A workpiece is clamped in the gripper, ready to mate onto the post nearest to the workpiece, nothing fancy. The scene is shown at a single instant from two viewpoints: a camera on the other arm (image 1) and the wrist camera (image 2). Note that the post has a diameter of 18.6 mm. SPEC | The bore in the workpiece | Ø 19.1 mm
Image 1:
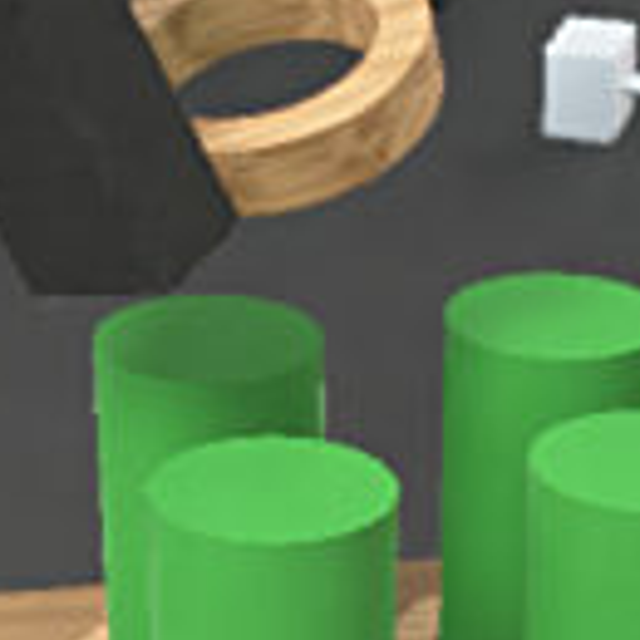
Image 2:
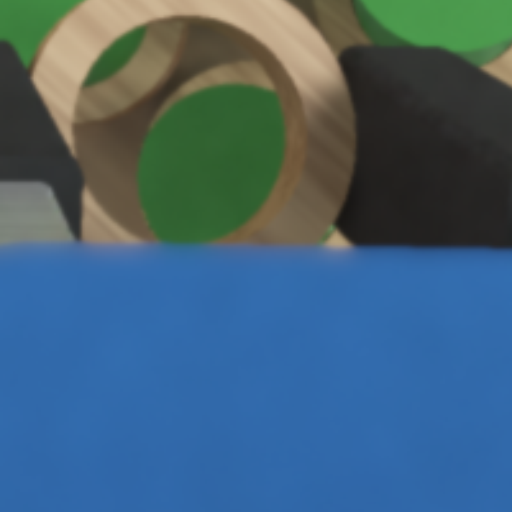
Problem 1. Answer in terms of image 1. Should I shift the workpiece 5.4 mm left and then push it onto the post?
Not yet. Tilt the workpiece's rear end 12° right and 15° away from the camera, pivoting on its leading end. Then make that move, and push it straight on.
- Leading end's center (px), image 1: [273, 111]
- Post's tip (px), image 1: [208, 337]
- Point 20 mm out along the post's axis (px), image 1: [202, 89]
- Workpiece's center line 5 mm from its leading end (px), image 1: [258, 55]
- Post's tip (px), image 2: [236, 181]
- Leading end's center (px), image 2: [173, 133]
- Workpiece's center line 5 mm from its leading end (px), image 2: [186, 132]
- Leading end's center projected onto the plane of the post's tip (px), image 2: [195, 138]
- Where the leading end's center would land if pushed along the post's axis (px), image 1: [276, 335]
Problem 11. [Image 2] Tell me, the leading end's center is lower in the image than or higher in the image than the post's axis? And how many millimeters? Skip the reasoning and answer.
Higher, 4.1 mm
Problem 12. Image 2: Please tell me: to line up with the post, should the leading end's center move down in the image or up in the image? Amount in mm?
Down, 4.1 mm
